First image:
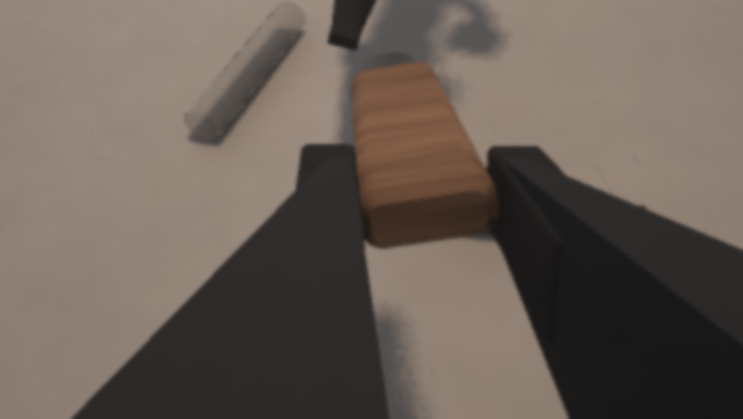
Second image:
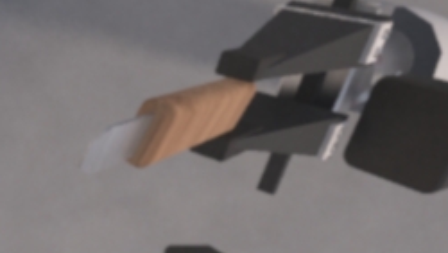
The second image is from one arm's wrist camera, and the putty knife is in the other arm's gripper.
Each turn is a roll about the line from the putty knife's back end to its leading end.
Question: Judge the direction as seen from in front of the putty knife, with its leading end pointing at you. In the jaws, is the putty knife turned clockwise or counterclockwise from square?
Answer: clockwise
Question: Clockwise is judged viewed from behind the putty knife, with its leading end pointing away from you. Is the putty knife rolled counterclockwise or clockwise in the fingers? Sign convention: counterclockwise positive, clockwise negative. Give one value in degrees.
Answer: 11
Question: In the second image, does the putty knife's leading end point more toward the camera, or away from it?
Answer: toward
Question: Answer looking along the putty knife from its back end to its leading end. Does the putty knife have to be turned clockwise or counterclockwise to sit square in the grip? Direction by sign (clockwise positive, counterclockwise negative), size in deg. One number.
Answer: 11
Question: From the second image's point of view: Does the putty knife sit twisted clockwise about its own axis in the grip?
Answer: yes
